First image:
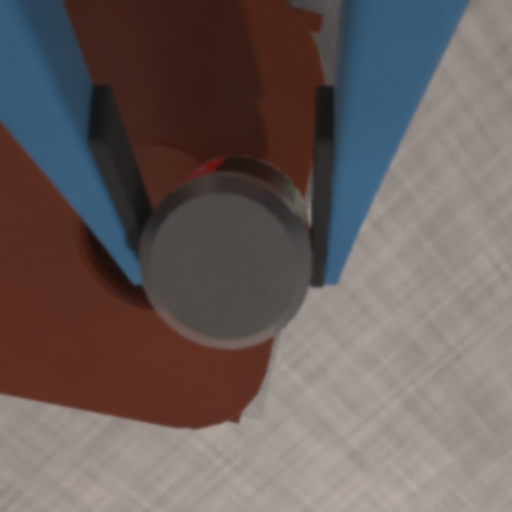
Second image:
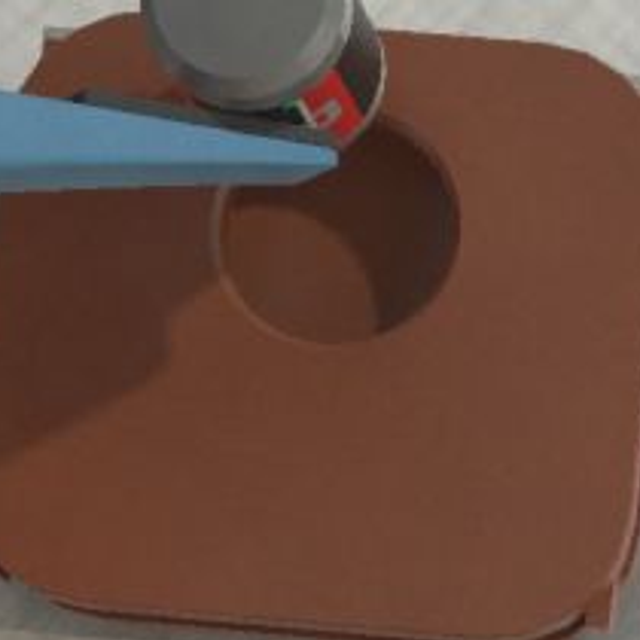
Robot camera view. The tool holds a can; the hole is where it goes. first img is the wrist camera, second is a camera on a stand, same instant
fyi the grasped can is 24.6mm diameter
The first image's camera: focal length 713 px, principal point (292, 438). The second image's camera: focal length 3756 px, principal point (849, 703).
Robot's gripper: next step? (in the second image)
Shift the can 4 mm right and 17 mm down in the image. Then guide it straight in.
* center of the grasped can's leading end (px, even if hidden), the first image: (240, 227)
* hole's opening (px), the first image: (156, 229)
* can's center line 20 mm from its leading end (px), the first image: (231, 251)
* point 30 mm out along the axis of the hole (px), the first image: (122, 266)
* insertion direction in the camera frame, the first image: [0.01, -0.45, 0.89]
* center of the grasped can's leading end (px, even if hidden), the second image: (291, 78)
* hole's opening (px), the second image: (335, 227)
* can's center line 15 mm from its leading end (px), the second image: (267, 40)
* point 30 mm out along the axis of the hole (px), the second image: (291, 159)
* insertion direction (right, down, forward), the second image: [0.04, 0.15, 0.99]
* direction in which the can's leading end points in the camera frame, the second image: [0.04, 0.15, 0.99]
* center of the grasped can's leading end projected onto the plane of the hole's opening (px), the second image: (304, 101)
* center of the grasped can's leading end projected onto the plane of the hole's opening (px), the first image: (244, 217)
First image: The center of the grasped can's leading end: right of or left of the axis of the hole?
right
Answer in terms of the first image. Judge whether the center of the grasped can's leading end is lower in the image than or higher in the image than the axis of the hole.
higher
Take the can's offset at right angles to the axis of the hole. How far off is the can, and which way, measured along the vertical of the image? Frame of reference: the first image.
2 mm toward the top
